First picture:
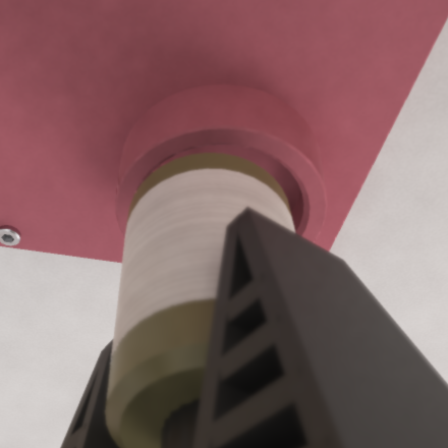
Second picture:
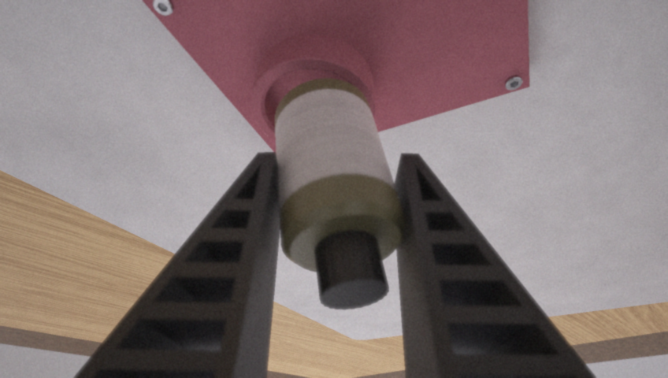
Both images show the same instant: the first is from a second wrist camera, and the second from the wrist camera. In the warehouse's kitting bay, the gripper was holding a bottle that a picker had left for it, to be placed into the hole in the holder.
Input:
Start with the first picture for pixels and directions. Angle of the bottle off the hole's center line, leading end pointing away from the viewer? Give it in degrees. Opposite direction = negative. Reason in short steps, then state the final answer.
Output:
If it were straight, the bottle would be seen about 44° from end-on
It's seen about 35° from end-on
Its rear end leans 44 - 35 = 9° toward the viewer, so its leading end points away from the viewer
So: +9

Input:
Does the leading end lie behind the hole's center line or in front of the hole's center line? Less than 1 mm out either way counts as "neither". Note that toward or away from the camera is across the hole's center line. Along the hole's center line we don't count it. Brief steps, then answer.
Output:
The first picture: leading end at (209, 220), hole at (220, 216)
The second picture: leading end at (322, 115), hole at (313, 112)
Let g be the gap along the axis, d the offset away from the first picture's camera, and s the offset to the right in the first picture
s ≈ -2.3 mm
In the first picture it looks 0.7 mm out along the axis: 0.69 g + 0.73 d + 0.01 s = 0.7
In the second picture it looks 3.1 mm across the axis (right is positive): -0.75 d + 0.66 s = 3.1
Solving: g = 7.6 mm, d = -6.2 mm
So: in front

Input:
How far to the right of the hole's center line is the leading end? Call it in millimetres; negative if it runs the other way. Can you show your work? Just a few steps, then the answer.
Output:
Leading end at (209, 220), hole at (220, 216)
Gap along the axis ≈ 7.5 mm
Pushed straight in, it lands at (209, 193)
Its miss has a component of 11.5 px to the left
Scale that way ≈ 5.03 px/mm
Offset = 11.5 / 5.03 = 2.3 mm
So: -2.3

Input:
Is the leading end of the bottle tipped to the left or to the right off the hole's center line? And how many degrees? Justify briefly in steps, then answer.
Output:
Leading end at (209, 220)
20 mm back along its center line: (212, 290)
If it were straight, that would be at (208, 303)
The difference has a component of 4.2 px to the right
At about 5.98 px/mm, that's 4.2 / 5.98 = 0.7 mm
Its rear end leans asin(0.7 / 20) = 2° that way, so its leading end points to the left
So: left, 2°
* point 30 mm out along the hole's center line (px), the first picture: (221, 336)
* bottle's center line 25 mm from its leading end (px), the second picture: (332, 173)
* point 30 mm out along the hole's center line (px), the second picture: (308, 182)
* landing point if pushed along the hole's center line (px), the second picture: (323, 100)

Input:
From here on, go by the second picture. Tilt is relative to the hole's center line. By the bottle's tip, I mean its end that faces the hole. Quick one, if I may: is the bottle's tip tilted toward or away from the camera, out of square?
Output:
Away
